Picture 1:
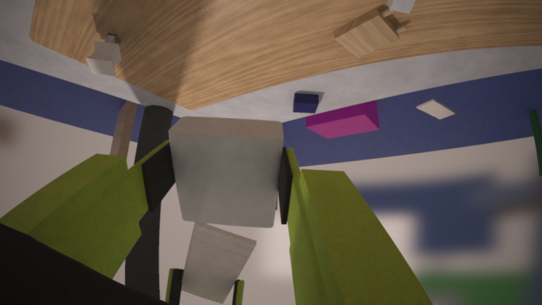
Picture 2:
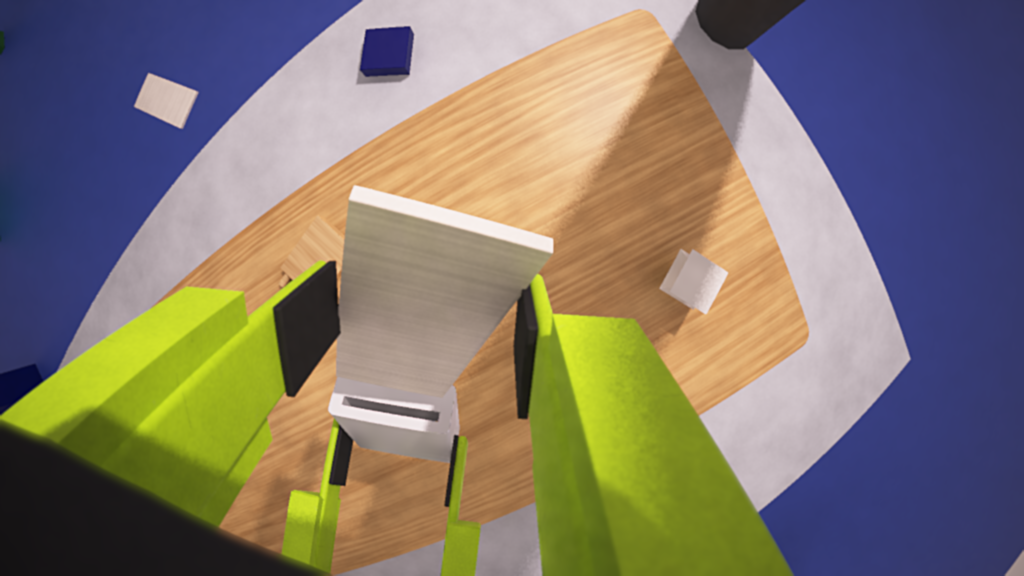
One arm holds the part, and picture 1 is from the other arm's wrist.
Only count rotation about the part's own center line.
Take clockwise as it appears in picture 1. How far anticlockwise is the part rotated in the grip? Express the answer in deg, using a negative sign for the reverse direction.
0
